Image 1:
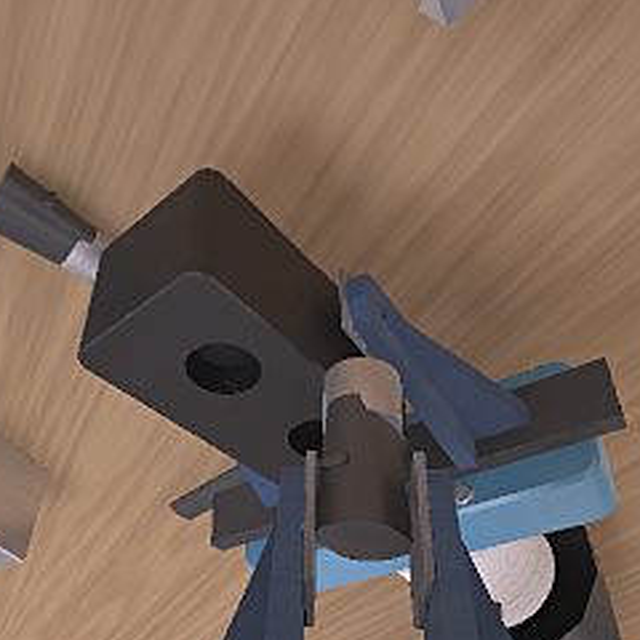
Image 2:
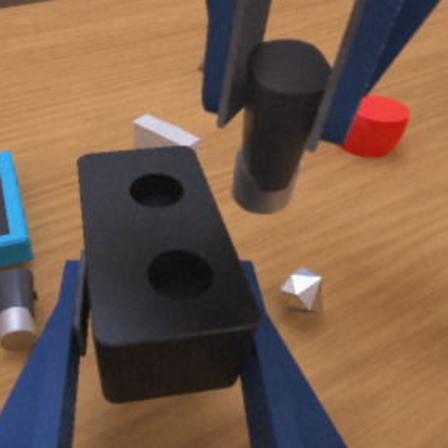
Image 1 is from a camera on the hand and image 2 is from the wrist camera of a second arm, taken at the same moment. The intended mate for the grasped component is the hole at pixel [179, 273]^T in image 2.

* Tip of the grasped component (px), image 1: x=361, y=379
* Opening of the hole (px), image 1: x=320, y=439
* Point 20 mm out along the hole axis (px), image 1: x=321, y=529
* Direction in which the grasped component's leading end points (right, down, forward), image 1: [0.00, -0.90, 0.43]
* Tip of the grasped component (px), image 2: x=260, y=194
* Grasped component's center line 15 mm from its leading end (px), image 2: x=273, y=135
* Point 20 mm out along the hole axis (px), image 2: x=188, y=194
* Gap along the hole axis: 5.6 mm
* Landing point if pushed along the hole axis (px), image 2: x=255, y=213
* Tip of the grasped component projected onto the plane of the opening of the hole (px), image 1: x=360, y=353
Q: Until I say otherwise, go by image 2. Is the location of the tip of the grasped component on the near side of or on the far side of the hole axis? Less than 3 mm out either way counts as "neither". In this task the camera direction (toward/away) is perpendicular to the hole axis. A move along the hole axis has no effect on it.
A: Far side
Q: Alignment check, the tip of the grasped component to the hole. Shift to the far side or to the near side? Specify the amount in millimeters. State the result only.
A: Near side, 21.7 mm
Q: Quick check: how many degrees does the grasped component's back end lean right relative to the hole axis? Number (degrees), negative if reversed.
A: -3
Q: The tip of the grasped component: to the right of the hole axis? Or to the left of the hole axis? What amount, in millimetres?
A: Right, 12.8 mm
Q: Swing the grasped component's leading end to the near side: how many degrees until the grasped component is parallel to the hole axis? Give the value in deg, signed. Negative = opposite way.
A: 6
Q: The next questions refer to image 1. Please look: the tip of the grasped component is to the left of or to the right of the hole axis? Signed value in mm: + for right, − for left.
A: 7.7
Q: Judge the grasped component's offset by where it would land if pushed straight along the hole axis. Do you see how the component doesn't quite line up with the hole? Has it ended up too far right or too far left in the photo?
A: It's ended up too far right.
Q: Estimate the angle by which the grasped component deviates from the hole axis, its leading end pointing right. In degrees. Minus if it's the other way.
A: 1
